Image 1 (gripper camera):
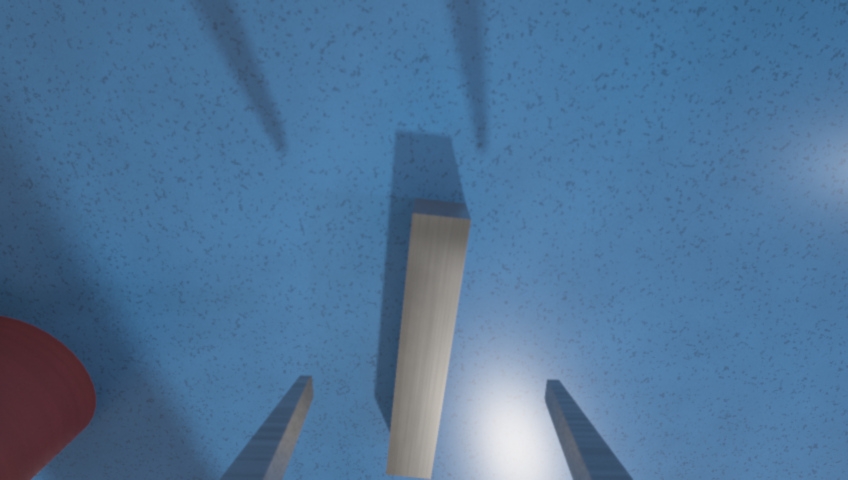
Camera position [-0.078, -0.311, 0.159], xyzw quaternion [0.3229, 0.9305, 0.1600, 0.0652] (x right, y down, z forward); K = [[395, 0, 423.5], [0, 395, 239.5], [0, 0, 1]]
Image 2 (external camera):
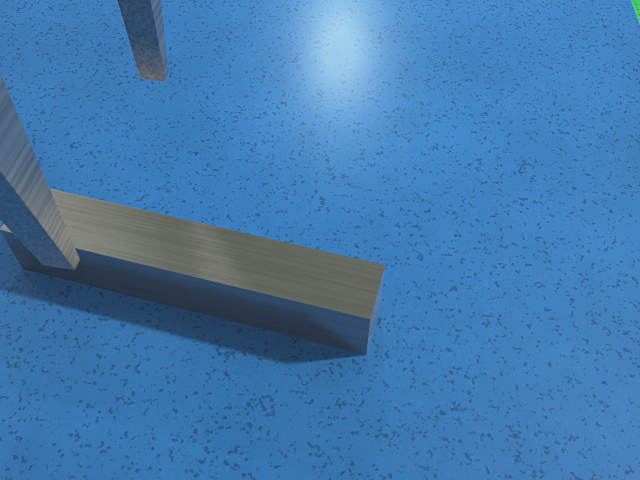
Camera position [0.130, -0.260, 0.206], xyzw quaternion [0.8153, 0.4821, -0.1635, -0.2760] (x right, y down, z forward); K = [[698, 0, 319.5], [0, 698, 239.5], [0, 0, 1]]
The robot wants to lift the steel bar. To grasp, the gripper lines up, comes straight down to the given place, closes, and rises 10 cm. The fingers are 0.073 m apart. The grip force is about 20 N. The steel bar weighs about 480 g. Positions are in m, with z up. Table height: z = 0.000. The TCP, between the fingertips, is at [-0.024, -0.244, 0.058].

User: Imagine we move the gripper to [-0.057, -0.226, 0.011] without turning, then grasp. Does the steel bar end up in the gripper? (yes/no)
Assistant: no

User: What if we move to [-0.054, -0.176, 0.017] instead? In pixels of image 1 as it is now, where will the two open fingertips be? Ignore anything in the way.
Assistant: [494, 387] and [662, 390]

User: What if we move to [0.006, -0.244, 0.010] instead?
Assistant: [294, 345] and [458, 347]
